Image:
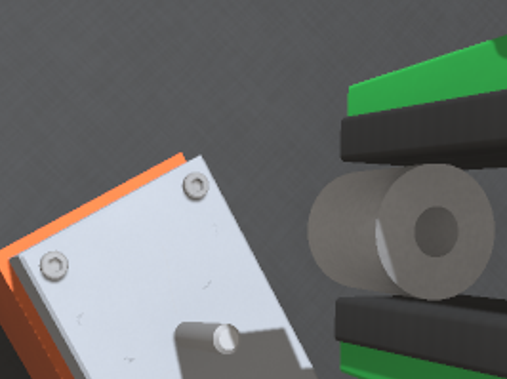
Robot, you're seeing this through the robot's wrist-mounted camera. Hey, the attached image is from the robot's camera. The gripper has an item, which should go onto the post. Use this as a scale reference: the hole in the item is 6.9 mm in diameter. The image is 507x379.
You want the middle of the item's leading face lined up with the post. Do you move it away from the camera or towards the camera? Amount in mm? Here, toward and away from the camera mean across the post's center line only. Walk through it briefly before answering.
Leading end at [359, 229], post at [229, 339]
Gap along the axis ≈ 32.1 mm
Pushed straight on, it lands at [265, 244]
Its miss has a component of 41.0 px away from the camera
Scale that way ≈ 4.58 px/mm
Offset = 41.0 / 4.58 = 9.0 mm
Answer: Towards, 9.0 mm
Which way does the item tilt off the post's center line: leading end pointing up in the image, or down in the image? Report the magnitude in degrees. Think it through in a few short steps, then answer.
Leading end at [359, 229]
10 mm back along its center line: [395, 230]
If it were straight, that would be at [399, 223]
The difference has a component of 7.1 px down in the image
At about 6.75 px/mm, that's 7.1 / 6.75 = 1.1 mm
Its tail end leans asin(1.1 / 10) = 6° that way, so its leading end points up in the image
Answer: Up, 6°
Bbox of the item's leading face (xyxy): [307, 172, 409, 287]
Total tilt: 7°
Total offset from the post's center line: 20.4 mm
